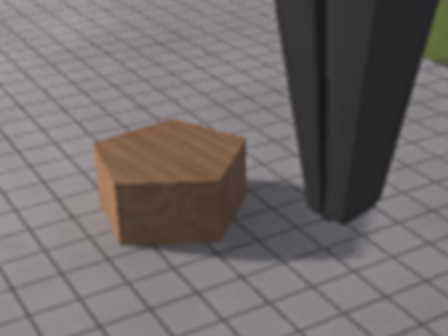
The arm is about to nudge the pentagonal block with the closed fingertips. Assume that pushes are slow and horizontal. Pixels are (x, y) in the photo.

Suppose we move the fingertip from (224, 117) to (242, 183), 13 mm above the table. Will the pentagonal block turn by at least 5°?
Yes.
